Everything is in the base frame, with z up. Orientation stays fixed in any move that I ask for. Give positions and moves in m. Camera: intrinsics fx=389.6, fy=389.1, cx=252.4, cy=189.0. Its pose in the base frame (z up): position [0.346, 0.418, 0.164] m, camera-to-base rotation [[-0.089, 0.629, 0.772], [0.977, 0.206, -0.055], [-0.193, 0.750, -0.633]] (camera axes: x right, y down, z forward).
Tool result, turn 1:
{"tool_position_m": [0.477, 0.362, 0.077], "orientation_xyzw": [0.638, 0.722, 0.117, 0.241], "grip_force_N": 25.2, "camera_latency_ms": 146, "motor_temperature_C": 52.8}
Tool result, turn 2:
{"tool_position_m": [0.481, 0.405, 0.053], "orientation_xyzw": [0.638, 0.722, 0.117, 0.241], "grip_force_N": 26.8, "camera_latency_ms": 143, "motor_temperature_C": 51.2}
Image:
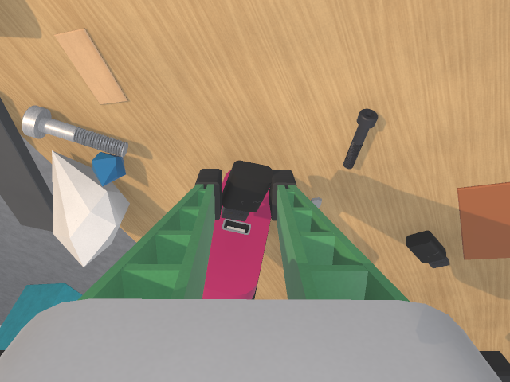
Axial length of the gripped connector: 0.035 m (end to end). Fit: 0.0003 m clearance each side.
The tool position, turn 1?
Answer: [0.477, 0.362, 0.077]
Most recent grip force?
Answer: 26.8 N
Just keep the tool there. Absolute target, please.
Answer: [0.481, 0.405, 0.053]
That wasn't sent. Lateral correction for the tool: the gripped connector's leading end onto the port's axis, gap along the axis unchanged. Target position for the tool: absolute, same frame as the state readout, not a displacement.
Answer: [0.481, 0.407, 0.051]
